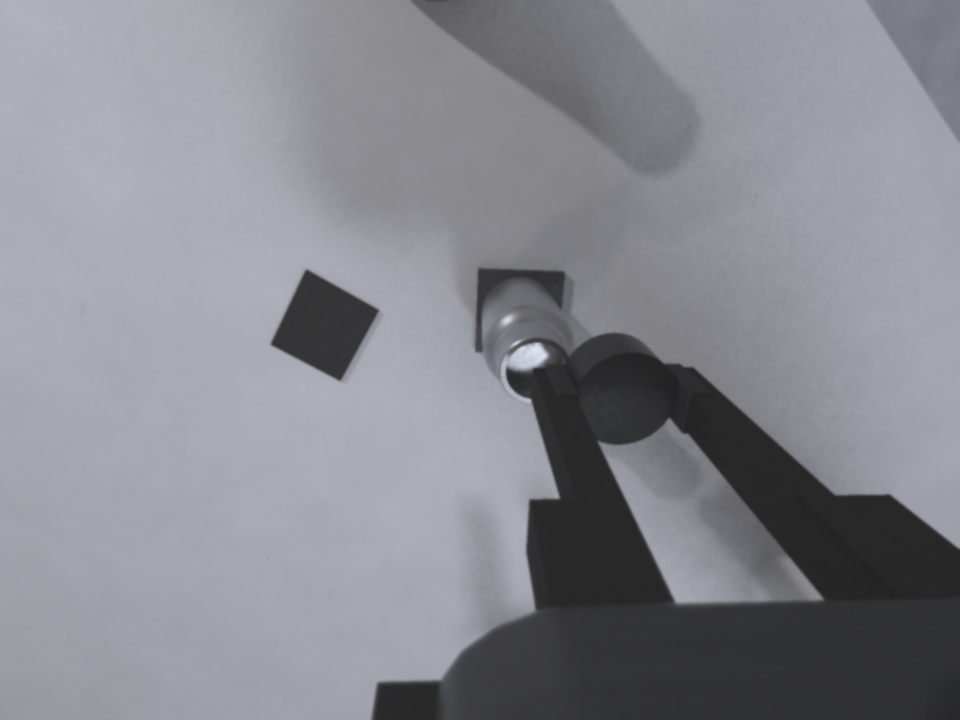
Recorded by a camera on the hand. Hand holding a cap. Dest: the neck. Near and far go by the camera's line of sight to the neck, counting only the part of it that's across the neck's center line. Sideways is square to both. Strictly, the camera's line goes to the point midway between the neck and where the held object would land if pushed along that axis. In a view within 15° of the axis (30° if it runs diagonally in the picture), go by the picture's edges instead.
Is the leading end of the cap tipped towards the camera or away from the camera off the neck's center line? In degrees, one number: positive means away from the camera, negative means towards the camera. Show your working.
If it were straight, the cap would be seen about 28° from end-on
It's seen about 30° from end-on
Its rear end leans 30 - 28 = 2° away from the camera, so its leading end points towards the camera
So: -2
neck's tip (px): x=536, y=371
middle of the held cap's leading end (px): x=608, y=376
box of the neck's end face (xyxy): [500, 338, 571, 403]
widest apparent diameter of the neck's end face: 72 px
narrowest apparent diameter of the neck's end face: 65 px
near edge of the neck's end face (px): x=520, y=341
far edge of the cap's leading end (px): x=624, y=412
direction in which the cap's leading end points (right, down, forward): [-0.03, -0.39, 0.92]
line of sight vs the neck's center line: 24 deg
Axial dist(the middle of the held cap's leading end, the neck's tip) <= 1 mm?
no
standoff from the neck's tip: 11.4 mm
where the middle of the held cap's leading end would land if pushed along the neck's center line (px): x=601, y=365
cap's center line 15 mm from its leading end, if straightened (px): x=619, y=393
